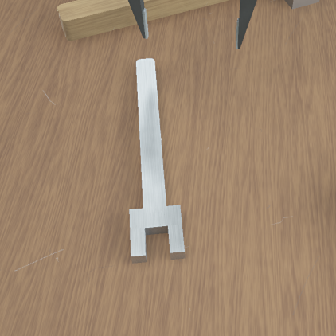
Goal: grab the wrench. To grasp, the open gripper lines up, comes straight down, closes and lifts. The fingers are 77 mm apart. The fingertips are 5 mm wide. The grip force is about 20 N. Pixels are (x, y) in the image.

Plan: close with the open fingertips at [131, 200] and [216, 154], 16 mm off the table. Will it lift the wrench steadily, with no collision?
No.
